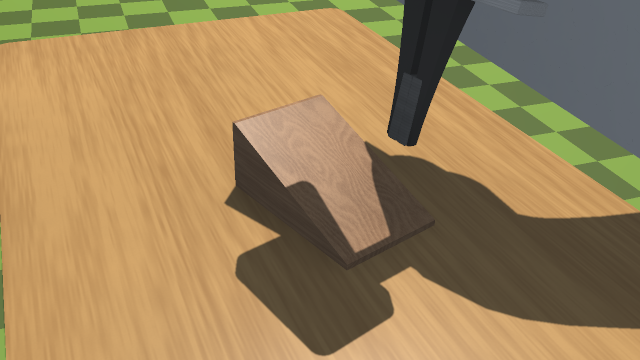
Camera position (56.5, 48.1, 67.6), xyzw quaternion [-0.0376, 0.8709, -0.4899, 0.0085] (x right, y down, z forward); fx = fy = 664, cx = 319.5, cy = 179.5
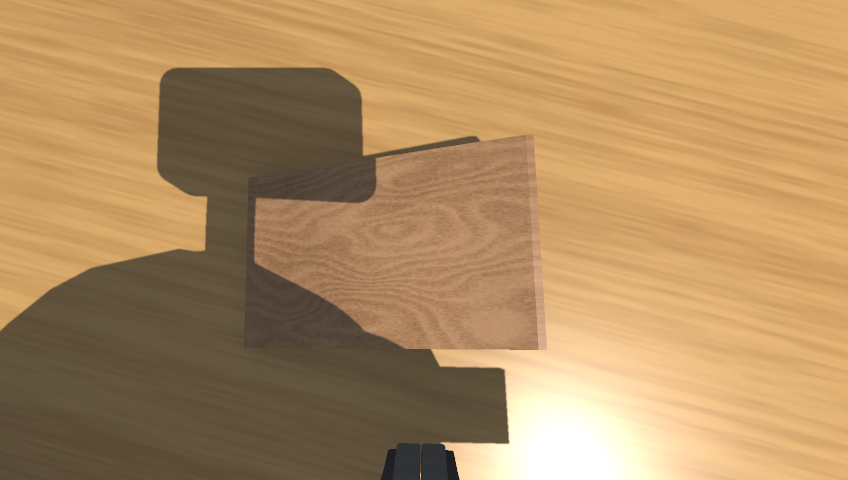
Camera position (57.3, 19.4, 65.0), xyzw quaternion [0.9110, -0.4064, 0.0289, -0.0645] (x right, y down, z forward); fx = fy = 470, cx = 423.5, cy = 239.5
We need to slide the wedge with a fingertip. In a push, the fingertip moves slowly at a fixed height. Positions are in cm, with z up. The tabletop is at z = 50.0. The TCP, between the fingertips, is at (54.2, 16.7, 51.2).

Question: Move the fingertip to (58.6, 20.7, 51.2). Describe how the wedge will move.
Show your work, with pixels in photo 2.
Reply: The push goes from (420, 456) to (418, 244).
In photo 2, it goes mostly up.
The center of mass is at (418, 252).
The push's line passes through the center of mass.
Pushing up, through the center of mass, slides it with almost no turn.
Answer: It slides along with almost no turn.
